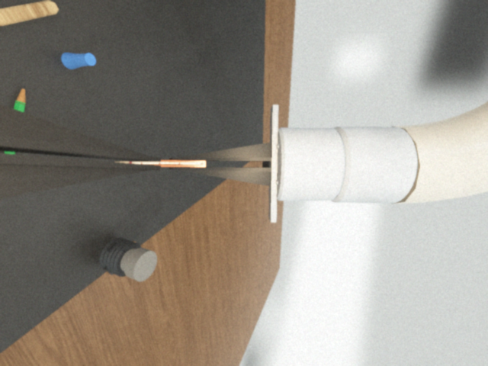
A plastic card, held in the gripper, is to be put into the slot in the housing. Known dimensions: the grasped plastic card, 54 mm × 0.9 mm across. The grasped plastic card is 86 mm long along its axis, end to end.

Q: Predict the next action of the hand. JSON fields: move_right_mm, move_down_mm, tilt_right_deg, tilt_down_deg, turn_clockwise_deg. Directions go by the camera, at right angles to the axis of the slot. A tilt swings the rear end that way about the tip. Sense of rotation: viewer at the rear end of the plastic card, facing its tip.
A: {"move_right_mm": 0.0, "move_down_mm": 0.0, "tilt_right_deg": 0, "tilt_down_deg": 0, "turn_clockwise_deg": 0}
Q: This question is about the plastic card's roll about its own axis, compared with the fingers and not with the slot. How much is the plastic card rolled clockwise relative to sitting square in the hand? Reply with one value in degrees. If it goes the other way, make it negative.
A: 0
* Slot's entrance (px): x=174, y=163
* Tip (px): x=170, y=163
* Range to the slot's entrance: 23.2 cm
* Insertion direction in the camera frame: [-0.15, -0.07, 0.99]
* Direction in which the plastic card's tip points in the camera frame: [-0.15, -0.07, 0.99]
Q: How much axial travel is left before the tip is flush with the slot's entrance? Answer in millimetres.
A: Hard to tell when looking along the axis: probably 3 to 28 mm. A look from the side would settle it.
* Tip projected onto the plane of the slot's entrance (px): x=174, y=163
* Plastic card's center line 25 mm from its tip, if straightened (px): x=166, y=163
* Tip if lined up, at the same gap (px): x=170, y=163
